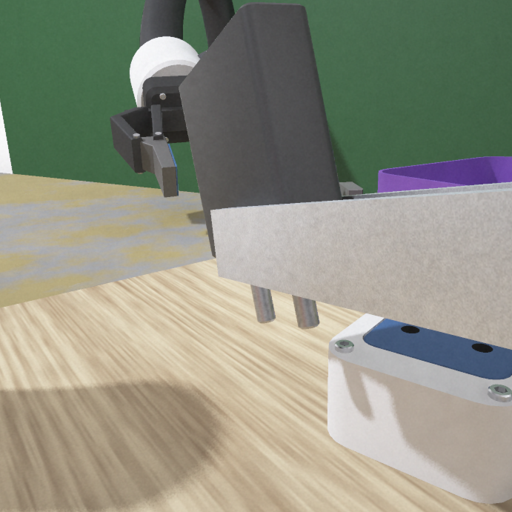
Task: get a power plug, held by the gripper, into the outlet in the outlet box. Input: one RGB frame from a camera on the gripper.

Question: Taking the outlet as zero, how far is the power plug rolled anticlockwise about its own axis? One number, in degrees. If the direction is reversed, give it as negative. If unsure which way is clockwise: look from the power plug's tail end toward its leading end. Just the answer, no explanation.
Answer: -25
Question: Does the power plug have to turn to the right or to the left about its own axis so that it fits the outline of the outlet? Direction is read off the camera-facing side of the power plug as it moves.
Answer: Right
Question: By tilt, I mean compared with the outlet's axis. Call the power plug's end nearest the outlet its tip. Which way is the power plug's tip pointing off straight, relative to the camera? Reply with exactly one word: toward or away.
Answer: toward
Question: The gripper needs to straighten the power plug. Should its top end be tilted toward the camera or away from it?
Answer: toward
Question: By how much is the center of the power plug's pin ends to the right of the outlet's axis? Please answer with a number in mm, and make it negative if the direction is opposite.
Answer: -37
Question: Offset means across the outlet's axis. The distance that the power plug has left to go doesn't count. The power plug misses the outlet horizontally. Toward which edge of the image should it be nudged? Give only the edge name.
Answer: right
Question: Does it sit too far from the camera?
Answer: No.
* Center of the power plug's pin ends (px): (286, 324)
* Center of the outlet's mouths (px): (444, 338)
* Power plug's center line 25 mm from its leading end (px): (264, 210)
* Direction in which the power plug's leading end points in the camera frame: [0.19, 0.98, 0.03]
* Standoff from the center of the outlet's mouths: 16 mm
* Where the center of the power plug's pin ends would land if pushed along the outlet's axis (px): (287, 388)
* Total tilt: 18°
